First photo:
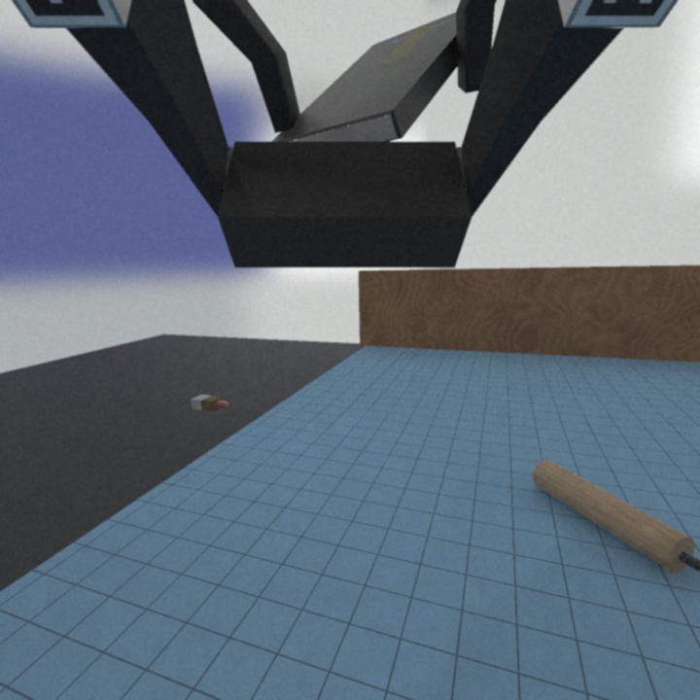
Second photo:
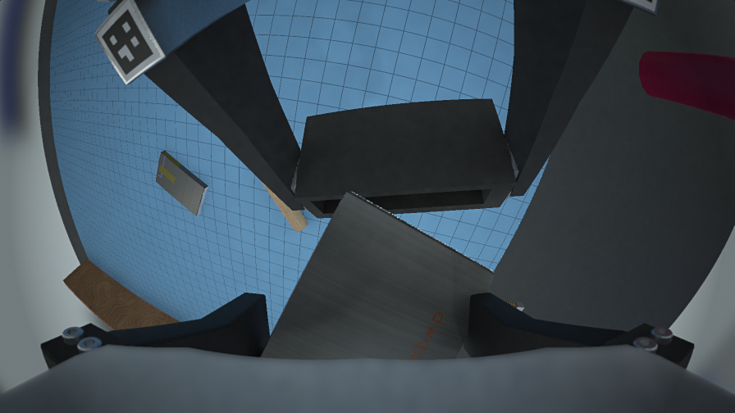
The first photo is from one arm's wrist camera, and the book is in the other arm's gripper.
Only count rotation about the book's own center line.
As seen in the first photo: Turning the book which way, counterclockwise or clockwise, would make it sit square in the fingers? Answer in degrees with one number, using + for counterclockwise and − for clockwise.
-14
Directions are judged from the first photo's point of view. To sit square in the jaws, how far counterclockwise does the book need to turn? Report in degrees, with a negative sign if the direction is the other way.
-14
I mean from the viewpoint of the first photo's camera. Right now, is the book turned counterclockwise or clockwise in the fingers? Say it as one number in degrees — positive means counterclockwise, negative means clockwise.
14
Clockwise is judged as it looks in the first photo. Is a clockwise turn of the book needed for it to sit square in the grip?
yes
